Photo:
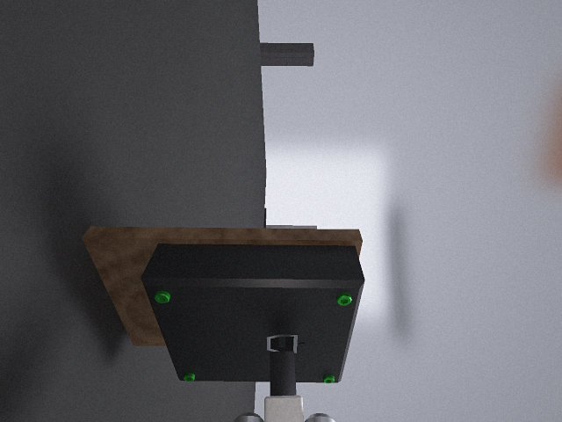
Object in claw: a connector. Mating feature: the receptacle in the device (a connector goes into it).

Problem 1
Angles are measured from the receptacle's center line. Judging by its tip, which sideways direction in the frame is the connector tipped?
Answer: Left
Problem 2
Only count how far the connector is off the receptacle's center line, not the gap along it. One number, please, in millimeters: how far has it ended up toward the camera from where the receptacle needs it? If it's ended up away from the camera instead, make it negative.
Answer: +2 mm
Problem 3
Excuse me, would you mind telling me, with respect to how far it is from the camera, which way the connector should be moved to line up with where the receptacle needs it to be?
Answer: Farther from the camera
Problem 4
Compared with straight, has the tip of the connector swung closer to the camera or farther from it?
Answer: closer
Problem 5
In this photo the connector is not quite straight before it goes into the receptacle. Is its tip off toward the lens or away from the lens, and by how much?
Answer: Toward the lens, 15.1°
